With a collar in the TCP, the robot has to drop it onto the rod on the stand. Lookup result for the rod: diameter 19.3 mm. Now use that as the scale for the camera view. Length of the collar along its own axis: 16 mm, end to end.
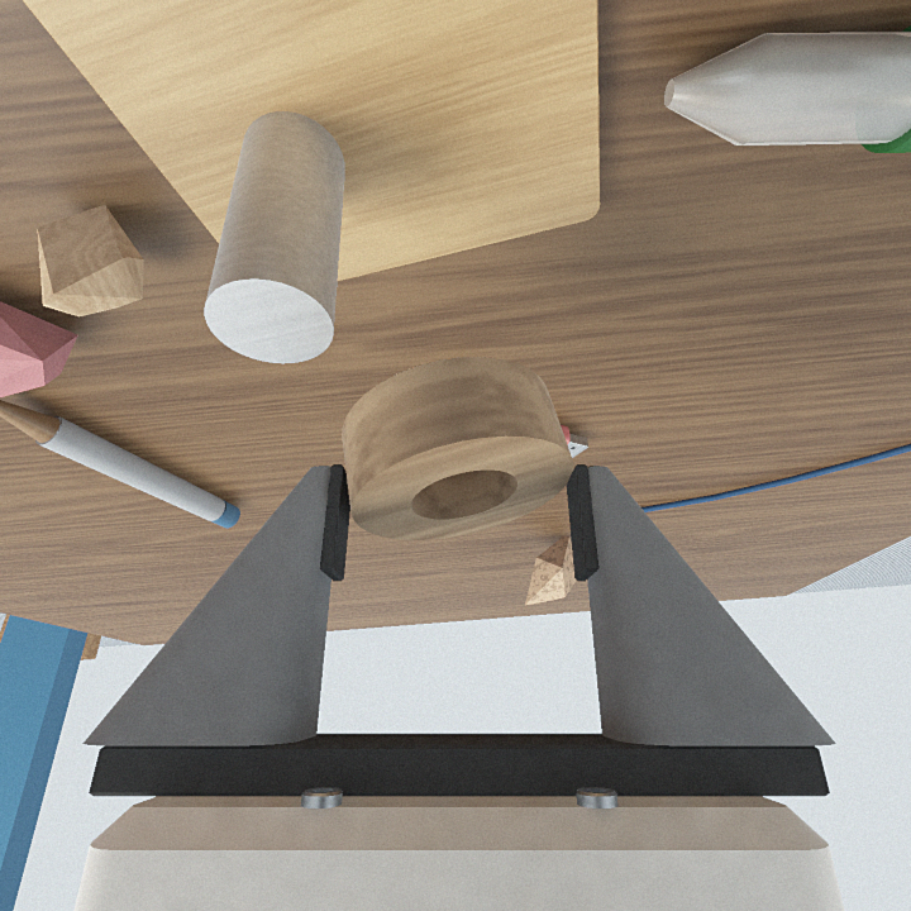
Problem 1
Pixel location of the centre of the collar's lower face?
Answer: [447, 424]
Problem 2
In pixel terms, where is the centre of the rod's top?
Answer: [271, 325]
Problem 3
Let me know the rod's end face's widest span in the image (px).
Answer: 131 px
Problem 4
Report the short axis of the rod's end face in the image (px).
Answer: 80 px
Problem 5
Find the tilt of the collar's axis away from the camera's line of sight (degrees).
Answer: 59°
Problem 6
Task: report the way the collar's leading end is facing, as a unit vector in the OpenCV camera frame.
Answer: [-0.21, -0.85, 0.48]
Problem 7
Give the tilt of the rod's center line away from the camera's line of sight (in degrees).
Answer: 50°
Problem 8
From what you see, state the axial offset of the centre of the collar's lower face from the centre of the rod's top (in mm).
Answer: 4.2 mm
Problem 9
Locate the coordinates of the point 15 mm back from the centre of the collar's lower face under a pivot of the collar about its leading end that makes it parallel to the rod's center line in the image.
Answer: [451, 493]
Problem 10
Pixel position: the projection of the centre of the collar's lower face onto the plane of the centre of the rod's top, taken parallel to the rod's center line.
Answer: [446, 406]
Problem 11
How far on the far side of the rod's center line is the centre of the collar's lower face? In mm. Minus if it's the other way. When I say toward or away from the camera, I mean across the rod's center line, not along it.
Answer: 21.1
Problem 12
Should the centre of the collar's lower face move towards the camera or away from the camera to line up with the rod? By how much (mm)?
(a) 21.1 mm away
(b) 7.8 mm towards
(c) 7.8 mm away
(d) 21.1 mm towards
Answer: d
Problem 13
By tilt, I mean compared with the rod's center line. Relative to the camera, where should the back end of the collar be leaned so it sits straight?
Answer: Away from the camera
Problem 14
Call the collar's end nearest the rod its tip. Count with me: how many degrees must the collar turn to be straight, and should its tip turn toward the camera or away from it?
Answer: 2 degrees, toward the camera.
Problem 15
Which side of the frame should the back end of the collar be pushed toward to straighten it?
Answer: Left
